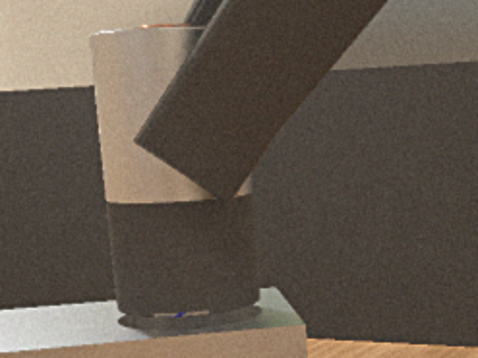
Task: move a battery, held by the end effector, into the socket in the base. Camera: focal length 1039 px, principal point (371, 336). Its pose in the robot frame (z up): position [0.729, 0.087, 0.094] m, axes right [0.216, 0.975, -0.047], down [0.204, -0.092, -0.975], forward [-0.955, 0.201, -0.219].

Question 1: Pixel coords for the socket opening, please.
(190, 314)
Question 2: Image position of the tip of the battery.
(189, 304)
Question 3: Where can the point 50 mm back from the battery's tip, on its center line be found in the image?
(170, 83)
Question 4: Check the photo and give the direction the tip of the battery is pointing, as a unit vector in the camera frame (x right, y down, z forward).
[0.05, 0.97, 0.22]
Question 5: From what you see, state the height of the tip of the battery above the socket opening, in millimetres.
2.6 mm
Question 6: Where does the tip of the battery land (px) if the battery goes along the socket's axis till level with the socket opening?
(190, 314)
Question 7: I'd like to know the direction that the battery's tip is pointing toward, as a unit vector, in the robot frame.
[0.00, 0.00, -1.00]
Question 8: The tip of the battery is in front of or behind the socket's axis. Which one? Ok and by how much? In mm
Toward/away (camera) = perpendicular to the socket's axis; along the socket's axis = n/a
Unclear from this view: somewhere between 4.0 mm in front and 7.0 mm behind. I'd look again from closer, or from another side.
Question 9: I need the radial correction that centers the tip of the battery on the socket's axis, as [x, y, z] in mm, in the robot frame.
[0.0, 0.0, 0.0]
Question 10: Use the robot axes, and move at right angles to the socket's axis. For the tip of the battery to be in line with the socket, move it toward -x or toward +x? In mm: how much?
Hard to tell from this view: probably between 8.0 mm -x and 3.0 mm +x. I'd look again from closer, or from another side.
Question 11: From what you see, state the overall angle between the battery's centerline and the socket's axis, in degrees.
0.0°
